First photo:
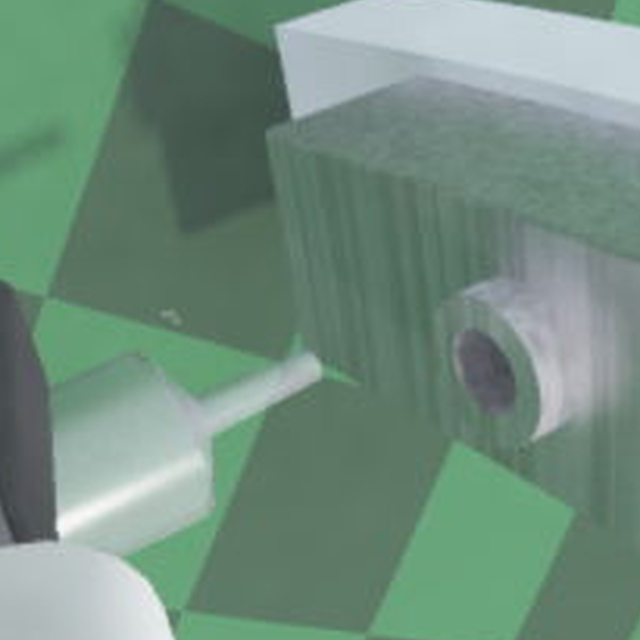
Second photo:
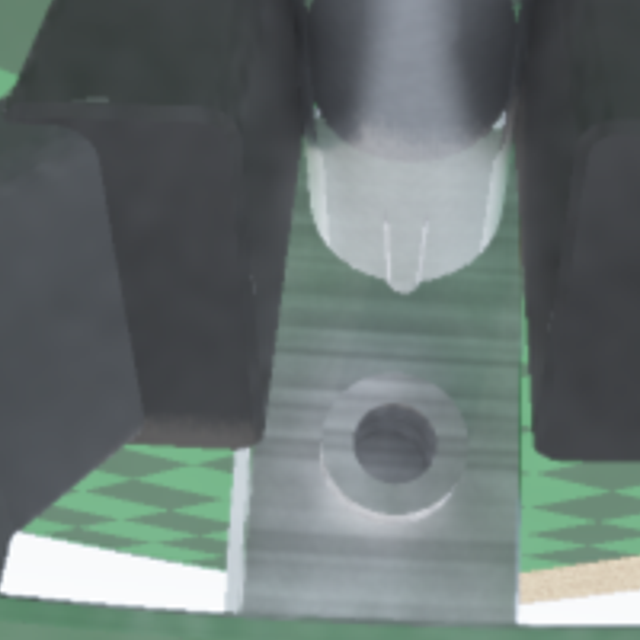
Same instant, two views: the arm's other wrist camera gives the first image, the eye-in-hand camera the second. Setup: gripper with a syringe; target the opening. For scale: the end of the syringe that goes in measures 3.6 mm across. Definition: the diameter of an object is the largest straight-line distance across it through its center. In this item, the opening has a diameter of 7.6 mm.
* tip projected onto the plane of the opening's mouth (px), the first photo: [386, 328]
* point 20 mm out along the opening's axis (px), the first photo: [285, 473]
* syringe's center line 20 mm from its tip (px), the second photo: [408, 155]

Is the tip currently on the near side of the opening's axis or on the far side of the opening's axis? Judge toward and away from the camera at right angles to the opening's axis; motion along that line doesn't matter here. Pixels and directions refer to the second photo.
far side

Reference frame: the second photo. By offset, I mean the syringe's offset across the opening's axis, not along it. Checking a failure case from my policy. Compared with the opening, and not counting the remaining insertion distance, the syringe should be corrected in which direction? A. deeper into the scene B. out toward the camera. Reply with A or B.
B
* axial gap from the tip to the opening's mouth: 8.3 mm
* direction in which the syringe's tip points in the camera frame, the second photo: [0.01, 0.53, 0.85]
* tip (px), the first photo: [312, 363]
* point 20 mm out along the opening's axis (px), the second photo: [417, 379]

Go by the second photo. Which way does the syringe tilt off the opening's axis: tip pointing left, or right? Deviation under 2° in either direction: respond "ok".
right

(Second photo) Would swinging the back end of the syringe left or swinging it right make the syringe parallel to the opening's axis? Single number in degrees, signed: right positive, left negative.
5.5
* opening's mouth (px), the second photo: [395, 443]
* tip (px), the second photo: [404, 277]

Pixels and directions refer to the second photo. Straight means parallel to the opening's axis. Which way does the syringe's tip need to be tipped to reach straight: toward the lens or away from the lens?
Away from the lens, by 4.2°.

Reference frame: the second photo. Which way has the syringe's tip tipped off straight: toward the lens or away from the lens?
Toward the lens, by 4.2°.
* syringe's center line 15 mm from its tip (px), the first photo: [159, 437]
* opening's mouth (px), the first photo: [484, 372]
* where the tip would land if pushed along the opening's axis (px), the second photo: [396, 309]
